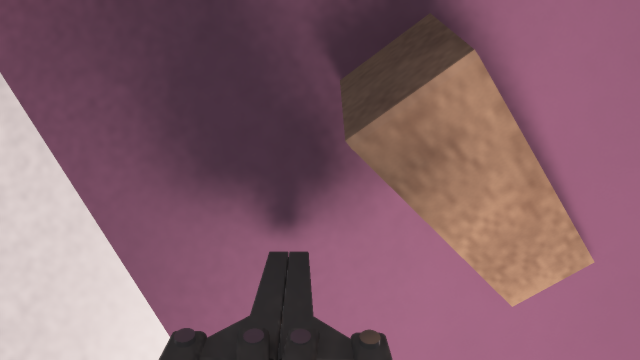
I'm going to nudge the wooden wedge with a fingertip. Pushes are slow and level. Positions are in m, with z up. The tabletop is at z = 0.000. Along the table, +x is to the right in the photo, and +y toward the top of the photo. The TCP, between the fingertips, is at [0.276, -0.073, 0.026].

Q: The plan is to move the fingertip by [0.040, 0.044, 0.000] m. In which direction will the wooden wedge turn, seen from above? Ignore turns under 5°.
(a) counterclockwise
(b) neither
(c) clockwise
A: c
